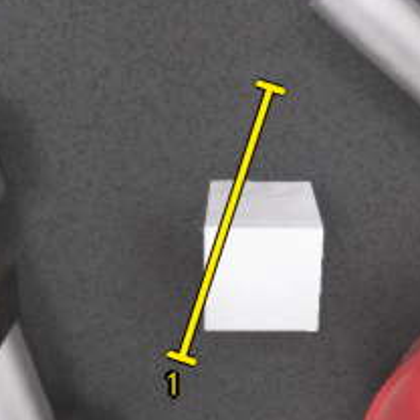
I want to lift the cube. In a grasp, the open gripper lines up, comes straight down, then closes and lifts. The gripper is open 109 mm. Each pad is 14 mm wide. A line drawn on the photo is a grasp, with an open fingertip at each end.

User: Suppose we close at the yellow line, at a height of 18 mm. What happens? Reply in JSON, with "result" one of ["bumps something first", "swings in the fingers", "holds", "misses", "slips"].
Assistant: {"result": "holds"}
